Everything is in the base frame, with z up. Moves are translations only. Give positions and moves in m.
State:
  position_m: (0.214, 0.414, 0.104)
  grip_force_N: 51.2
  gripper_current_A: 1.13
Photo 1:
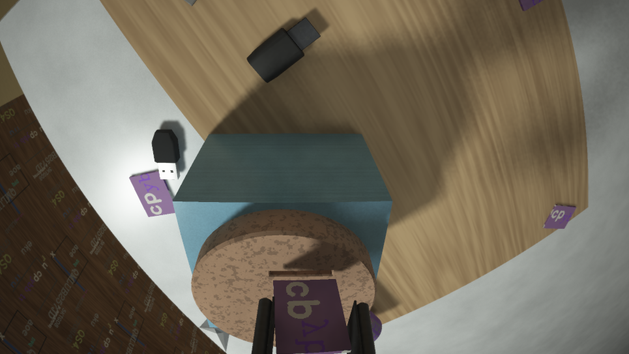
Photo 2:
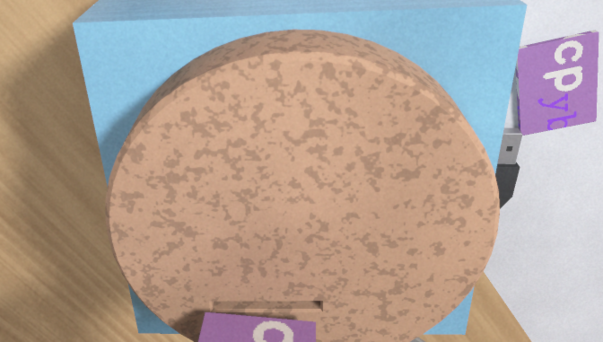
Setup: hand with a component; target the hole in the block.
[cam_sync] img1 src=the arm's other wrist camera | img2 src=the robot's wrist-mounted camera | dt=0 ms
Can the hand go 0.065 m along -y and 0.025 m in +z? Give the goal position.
(0.214, 0.349, 0.129)

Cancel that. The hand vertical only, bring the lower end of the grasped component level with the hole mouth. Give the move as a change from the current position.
(0.000, 0.000, -0.004)
